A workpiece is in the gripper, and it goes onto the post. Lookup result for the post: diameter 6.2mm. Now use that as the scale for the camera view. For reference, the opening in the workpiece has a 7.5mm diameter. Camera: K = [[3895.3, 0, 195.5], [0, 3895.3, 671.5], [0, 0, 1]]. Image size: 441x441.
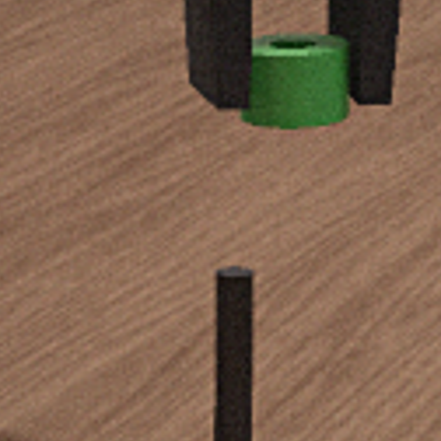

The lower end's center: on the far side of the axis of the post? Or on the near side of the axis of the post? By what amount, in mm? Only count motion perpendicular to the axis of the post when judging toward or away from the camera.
Hard to tell from this view: somewhere between 8 mm to the near side and 2 mm to the far side. A closer look or another angle would help.
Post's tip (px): (234, 271)
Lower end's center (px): (294, 116)
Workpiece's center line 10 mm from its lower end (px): (292, 53)
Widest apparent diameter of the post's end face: 39 px
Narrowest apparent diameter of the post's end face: 10 px
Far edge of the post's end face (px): (234, 266)
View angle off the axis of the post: 76°
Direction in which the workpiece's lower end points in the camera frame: [0.03, 0.93, 0.35]
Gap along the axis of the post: 26 mm
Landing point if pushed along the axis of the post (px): (291, 276)
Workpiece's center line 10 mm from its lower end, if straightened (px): (295, 53)
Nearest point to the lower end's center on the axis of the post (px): (236, 112)
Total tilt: 2°
